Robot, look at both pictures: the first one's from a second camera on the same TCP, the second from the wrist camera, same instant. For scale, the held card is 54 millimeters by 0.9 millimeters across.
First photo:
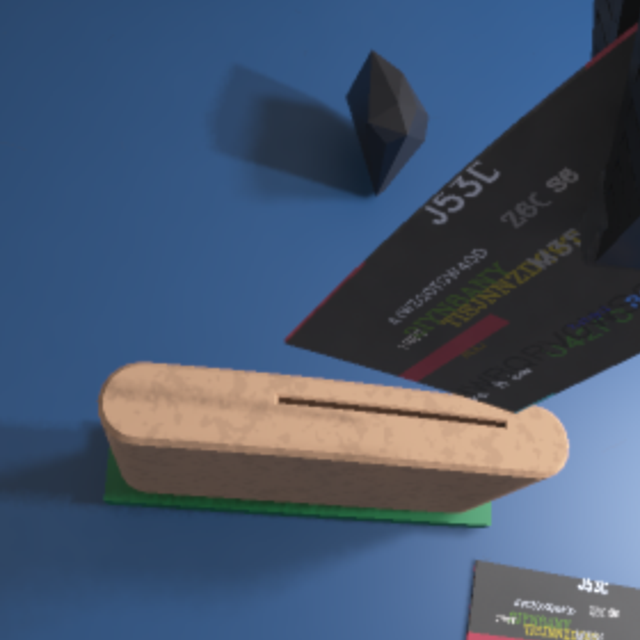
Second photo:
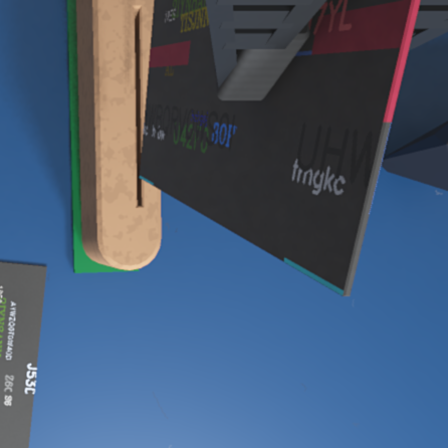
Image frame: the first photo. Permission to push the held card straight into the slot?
No. Swing the held card's back end 16° left and 5° down in the image, pivoting on its tip. Shift the held card 5 mm right and 1 mm up in the image. Then slide it straight in.
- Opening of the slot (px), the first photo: (397, 411)
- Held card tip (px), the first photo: (412, 379)
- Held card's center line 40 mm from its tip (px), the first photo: (563, 282)
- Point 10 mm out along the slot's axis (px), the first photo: (412, 397)
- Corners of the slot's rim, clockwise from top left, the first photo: (282, 396), (502, 421), (502, 426), (281, 402)
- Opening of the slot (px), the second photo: (138, 108)
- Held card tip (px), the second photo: (150, 64)
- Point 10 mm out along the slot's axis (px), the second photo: (145, 99)
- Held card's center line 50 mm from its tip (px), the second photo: (243, 55)
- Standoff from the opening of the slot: 24 mm
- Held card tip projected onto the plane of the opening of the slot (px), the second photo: (132, 91)
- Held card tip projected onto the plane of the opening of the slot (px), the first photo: (377, 415)
